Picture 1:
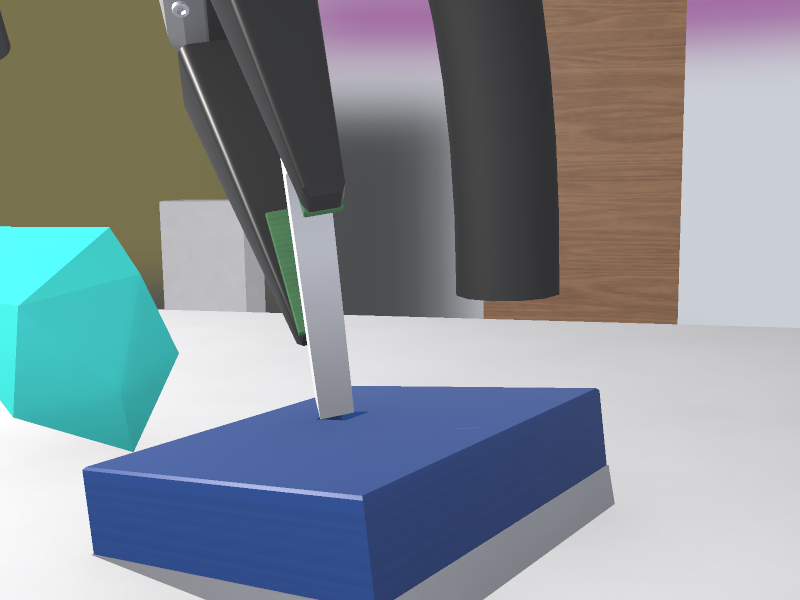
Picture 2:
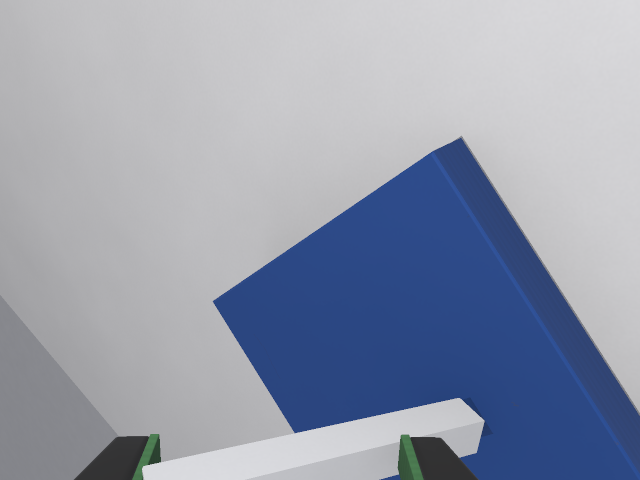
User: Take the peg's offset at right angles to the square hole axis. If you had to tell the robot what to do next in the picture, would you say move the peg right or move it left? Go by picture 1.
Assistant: I'd say move it right.
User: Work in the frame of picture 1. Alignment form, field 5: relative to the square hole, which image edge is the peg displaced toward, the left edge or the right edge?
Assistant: Left edge
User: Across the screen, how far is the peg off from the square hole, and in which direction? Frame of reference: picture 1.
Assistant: 1.8 mm to the left
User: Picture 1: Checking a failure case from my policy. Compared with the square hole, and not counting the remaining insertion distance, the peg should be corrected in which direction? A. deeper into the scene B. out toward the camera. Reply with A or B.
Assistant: B
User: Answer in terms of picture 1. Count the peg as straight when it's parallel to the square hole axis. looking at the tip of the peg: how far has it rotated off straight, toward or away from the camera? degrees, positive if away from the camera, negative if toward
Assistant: +35°
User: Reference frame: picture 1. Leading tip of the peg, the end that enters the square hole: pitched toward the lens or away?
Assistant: Away
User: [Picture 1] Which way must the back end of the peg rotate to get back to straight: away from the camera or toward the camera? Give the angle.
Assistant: Away from the camera, 35°
